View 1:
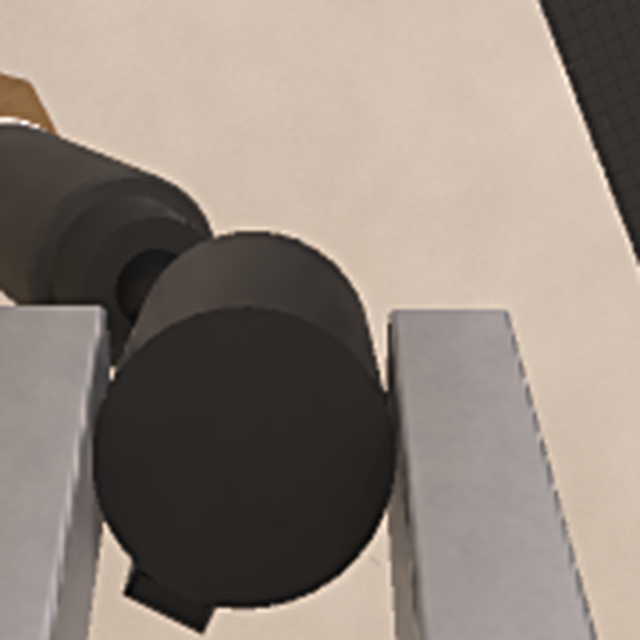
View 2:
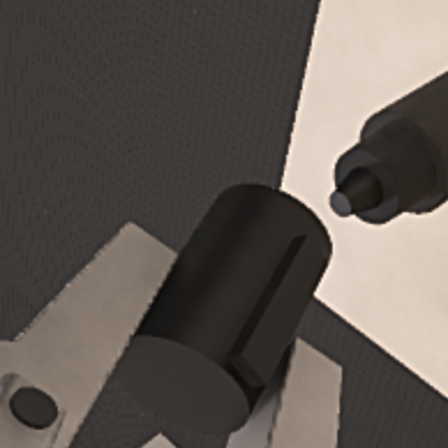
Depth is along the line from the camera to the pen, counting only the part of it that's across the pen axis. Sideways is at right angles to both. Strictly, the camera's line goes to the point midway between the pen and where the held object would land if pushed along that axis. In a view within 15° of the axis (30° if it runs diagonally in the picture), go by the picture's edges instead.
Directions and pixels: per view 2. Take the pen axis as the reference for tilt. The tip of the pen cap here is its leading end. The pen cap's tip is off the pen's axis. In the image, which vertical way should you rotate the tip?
Down
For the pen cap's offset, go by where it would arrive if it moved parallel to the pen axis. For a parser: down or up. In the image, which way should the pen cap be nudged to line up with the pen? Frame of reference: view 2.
down
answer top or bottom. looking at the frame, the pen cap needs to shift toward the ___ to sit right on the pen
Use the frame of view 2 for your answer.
bottom
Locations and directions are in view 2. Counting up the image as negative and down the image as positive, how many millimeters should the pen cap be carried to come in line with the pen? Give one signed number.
+2 mm
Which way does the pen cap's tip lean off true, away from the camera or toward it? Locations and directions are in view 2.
Away
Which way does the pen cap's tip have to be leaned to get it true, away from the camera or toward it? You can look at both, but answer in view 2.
Toward
